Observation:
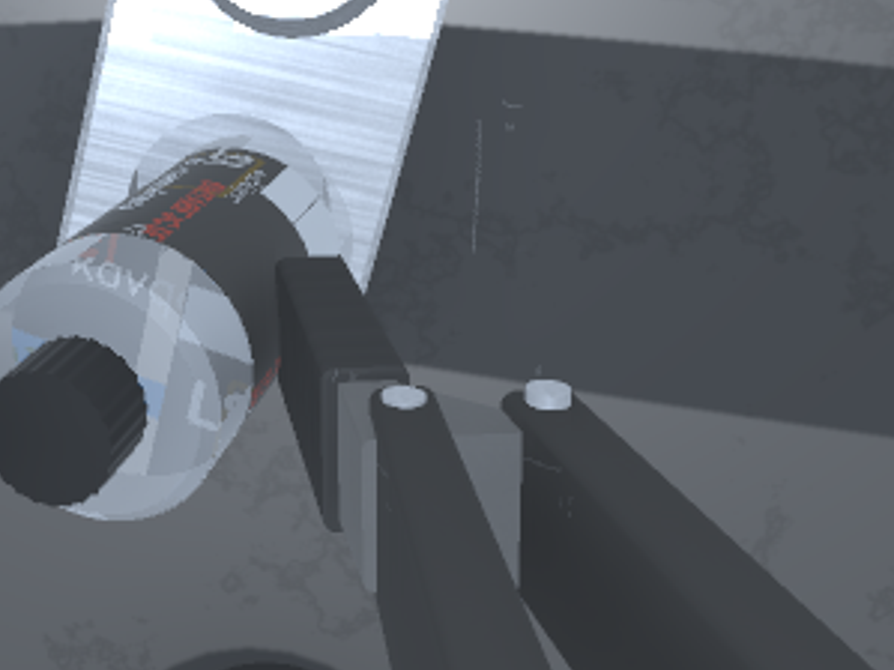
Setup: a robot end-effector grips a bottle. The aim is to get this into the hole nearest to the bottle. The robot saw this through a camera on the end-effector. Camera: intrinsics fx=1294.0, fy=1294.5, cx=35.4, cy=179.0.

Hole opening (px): [227, 212]
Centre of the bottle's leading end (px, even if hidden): [254, 230]
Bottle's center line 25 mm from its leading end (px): [211, 273]
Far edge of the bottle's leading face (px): [252, 313]
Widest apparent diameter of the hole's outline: 204 px
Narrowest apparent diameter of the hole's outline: 192 px
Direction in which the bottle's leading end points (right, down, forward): [0.44, -0.26, 0.86]
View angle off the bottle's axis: 24 degrees
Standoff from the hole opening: 24 mm
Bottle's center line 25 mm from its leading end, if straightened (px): [255, 275]
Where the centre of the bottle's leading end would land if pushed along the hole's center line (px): [254, 194]
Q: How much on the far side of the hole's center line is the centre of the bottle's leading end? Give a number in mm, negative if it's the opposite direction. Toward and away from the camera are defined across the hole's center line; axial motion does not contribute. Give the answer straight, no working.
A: -4
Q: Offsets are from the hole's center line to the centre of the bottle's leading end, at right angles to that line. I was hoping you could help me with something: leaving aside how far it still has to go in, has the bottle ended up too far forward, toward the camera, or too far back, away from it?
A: forward
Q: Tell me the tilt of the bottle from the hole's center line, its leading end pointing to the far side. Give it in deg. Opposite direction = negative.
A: -1
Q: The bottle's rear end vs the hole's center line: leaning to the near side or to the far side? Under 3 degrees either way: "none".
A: none
